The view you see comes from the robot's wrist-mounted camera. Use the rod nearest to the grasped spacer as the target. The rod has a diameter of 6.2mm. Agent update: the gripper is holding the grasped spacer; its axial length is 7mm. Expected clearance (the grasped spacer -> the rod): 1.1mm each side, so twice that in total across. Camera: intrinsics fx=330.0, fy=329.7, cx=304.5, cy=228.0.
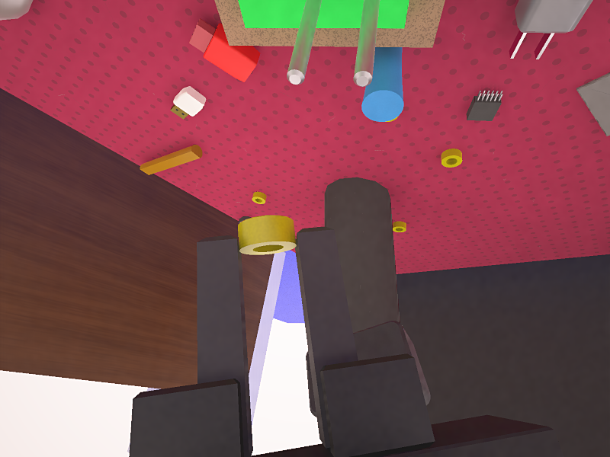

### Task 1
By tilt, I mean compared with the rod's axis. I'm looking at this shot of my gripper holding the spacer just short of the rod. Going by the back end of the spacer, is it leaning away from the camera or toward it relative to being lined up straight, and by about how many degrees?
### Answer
Away from the camera, 6.9°

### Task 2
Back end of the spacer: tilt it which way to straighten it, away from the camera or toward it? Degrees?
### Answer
Toward the camera, 6.9°

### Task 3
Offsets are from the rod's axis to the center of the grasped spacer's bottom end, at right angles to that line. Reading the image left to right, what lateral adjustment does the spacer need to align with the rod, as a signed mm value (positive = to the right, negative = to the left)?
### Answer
-2 mm

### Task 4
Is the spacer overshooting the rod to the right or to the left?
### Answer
right

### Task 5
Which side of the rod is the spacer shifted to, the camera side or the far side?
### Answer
The far side, 2 mm.

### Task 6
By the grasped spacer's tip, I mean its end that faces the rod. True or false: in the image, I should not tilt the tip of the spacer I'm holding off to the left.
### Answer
True

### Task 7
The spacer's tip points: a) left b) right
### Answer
a

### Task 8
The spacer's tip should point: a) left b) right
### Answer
b
